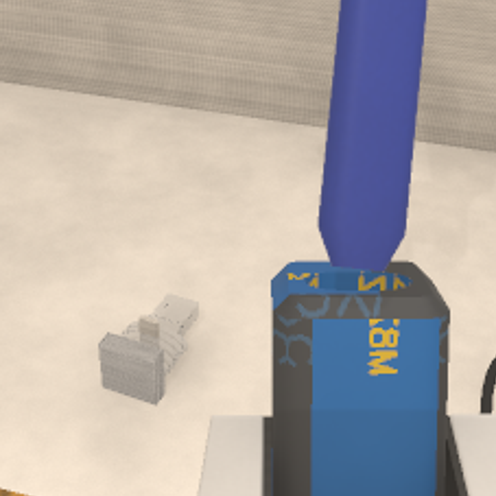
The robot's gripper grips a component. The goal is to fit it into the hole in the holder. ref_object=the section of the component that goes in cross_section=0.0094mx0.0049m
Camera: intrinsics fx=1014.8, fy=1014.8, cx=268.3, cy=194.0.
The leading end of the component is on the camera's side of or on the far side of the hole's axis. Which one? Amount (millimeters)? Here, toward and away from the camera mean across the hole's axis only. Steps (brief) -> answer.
Leading end at x=357, y=268, hole at x=358, y=280
Gap along the axis ≈ 7.8 mm
Pushed straight in, it lands at x=356, y=341
Its miss has a component of 59.9 px towards the camera
Scale that way ≈ 2.36 px/mm
Offset = 59.9 / 2.36 = 25.4 mm
Answer: Camera's side, 25.4 mm
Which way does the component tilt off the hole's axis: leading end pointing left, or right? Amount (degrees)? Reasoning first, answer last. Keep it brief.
Leading end at x=357, y=268
20 mm back along its center line: x=376, y=79
If it were straight, that would be at x=360, y=75
The difference has a component of 16.5 px right
At about 9.76 px/mm, that's 16.5 / 9.76 = 1.7 mm
Its tail end leans asin(1.7 / 20) = 5° that way, so its leading end points left
Answer: Left, 5°
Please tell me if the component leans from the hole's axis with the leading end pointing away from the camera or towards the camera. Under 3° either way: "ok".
Towards
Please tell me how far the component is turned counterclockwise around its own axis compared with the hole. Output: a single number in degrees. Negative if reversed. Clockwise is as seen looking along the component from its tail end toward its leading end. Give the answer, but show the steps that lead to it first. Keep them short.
Across its leading end, its midline runs from x=332, y=266 to x=383, y=271
Matched to the hole, that would run from x=330, y=266 to x=384, y=271
So it's rolled about 15° counterclockwise
Answer: 15
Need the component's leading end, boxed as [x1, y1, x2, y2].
[331, 266, 384, 271]
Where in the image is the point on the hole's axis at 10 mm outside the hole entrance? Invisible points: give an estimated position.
x=359, y=204
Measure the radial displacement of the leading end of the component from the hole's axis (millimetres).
25.4 mm
